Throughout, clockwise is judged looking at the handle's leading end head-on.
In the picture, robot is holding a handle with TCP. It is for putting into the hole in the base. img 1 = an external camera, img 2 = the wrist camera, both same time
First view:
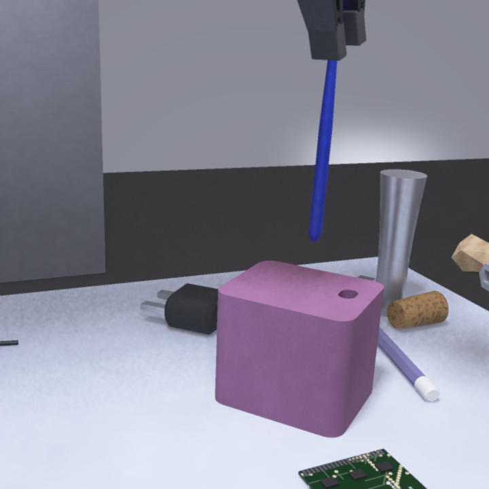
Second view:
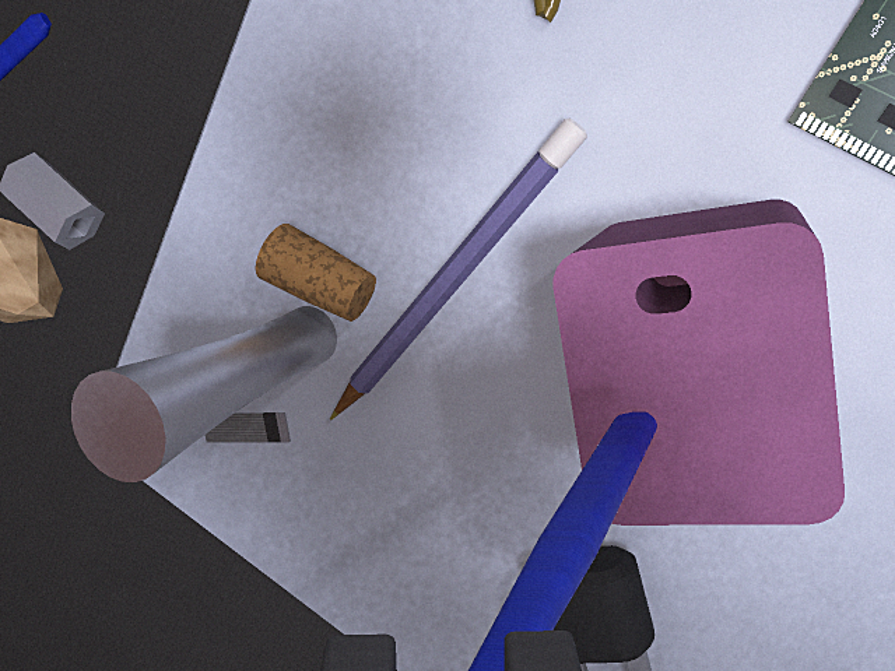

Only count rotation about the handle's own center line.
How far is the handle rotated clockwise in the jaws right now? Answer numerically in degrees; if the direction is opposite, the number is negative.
10.9
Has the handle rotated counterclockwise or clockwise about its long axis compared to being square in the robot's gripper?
Clockwise
